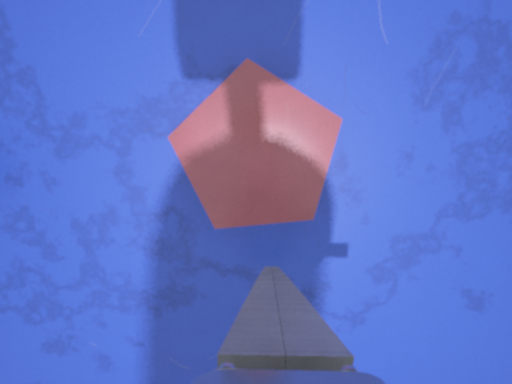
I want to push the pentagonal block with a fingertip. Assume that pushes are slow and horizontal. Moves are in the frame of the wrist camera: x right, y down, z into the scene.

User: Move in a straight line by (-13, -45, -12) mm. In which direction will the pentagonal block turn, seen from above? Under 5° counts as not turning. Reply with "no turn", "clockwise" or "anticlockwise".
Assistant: clockwise

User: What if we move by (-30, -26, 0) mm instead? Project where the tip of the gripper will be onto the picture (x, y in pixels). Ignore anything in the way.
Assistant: (219, 226)

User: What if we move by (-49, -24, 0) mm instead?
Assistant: (186, 230)

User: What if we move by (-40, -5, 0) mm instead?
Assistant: (202, 264)
